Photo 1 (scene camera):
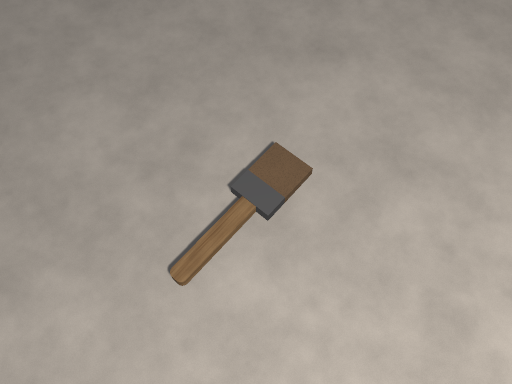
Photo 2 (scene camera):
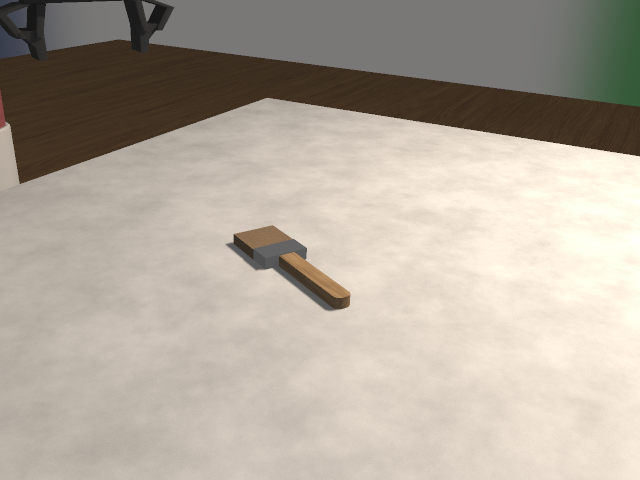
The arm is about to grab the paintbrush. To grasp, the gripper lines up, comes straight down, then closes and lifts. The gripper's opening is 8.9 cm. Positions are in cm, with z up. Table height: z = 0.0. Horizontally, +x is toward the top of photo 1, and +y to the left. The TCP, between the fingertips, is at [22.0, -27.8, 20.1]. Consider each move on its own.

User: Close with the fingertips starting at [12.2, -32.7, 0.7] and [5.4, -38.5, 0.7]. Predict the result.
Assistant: It slips out as the fingers close.

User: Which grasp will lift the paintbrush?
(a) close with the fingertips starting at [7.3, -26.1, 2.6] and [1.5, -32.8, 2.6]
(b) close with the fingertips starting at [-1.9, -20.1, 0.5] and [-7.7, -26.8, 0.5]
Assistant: (b)

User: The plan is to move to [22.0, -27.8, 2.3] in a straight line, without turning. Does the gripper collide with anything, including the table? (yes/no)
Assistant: no

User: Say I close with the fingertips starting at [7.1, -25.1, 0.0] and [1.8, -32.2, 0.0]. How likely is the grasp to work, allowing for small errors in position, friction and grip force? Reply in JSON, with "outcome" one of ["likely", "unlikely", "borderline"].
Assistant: {"outcome": "borderline"}

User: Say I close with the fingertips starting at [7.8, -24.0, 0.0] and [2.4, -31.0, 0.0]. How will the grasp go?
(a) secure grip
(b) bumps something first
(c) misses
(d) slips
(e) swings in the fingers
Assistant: b

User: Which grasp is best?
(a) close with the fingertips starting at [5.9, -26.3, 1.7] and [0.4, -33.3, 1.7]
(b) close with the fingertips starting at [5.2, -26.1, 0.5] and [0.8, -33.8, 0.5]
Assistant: (b)
